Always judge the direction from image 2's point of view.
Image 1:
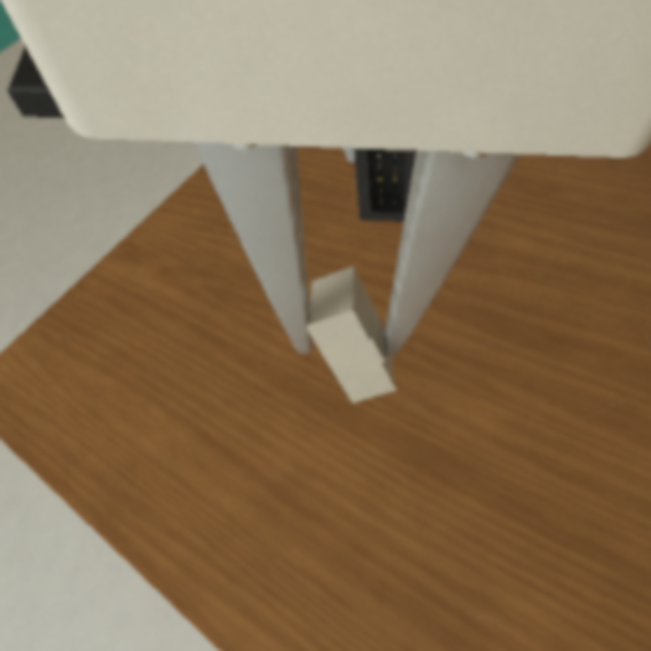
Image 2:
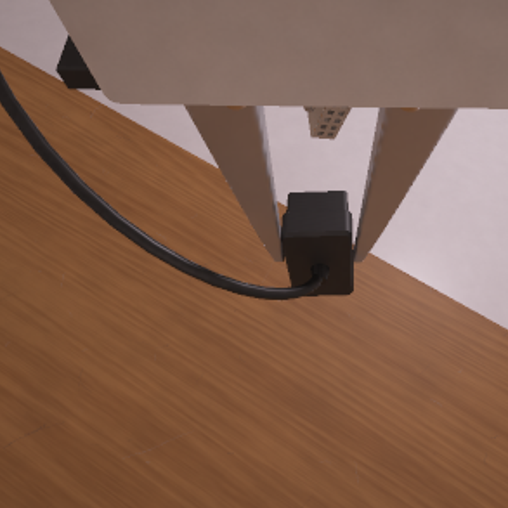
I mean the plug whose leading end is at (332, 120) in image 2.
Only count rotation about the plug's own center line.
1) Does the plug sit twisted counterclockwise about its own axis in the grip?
no
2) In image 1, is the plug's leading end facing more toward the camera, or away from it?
away
